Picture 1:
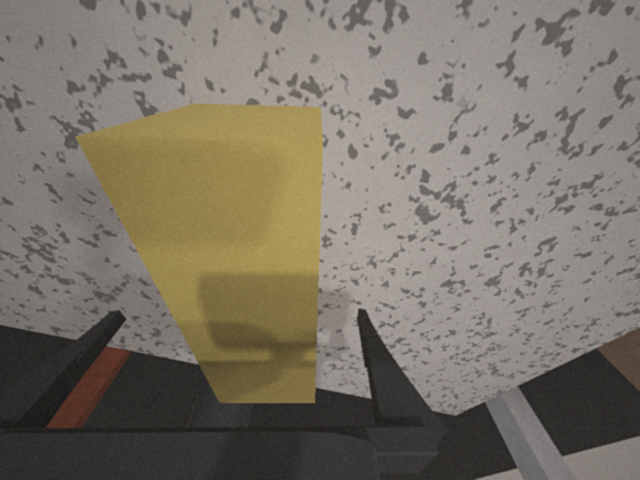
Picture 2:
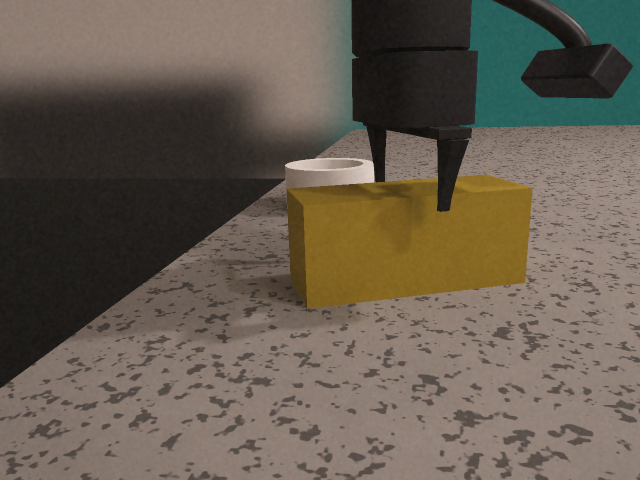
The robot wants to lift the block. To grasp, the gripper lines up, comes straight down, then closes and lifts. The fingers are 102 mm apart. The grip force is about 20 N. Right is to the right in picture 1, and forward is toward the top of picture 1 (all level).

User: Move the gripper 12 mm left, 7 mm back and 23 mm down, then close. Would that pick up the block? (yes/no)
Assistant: yes

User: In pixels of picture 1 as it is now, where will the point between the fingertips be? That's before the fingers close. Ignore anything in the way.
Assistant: (232, 286)
